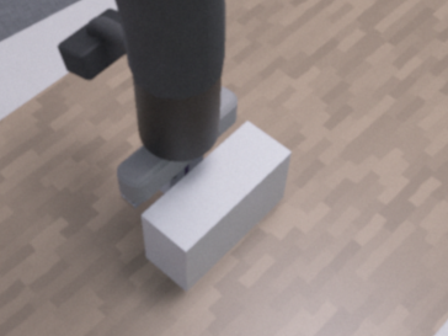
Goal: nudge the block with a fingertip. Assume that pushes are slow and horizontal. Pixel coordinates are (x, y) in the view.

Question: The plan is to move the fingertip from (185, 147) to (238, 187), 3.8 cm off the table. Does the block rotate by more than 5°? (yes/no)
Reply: yes
